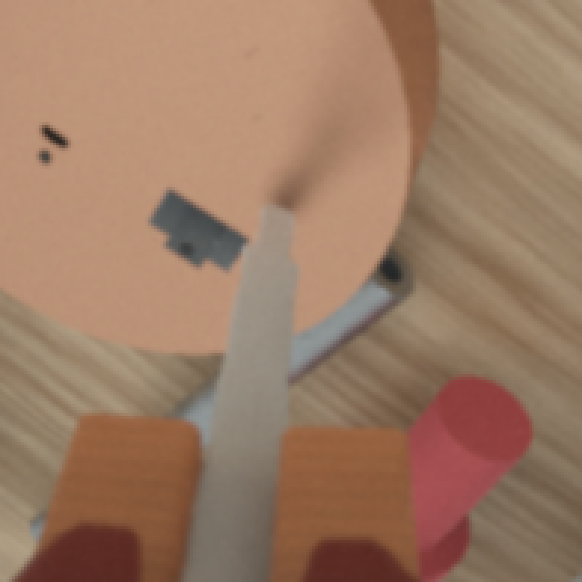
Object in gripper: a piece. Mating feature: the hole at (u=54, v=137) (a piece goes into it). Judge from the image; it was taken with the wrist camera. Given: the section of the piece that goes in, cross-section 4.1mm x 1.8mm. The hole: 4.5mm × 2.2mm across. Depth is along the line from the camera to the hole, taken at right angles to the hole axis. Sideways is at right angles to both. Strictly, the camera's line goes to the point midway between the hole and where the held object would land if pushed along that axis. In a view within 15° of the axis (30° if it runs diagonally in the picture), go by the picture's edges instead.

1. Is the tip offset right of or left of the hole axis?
Right
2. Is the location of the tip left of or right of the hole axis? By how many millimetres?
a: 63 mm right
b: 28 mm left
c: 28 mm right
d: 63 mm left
c
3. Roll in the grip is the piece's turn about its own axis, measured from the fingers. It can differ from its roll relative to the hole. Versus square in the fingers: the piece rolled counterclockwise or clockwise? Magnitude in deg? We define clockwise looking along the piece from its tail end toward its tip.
Can't tell exactly from this view: somewhere between 27° clockwise and 3° counterclockwise. A closer look or another angle would help.
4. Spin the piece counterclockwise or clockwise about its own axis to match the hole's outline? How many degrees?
Can't tell exactly from this view: somewhere between 28° clockwise and 3° counterclockwise. A closer look or another angle would help.
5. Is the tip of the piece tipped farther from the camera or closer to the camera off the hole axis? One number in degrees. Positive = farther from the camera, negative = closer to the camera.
19
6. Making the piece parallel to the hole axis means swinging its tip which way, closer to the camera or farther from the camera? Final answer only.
Closer
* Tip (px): [278, 213]
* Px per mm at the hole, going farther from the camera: 5.6
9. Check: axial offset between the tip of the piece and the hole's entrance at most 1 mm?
Yes
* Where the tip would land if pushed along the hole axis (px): [280, 209]
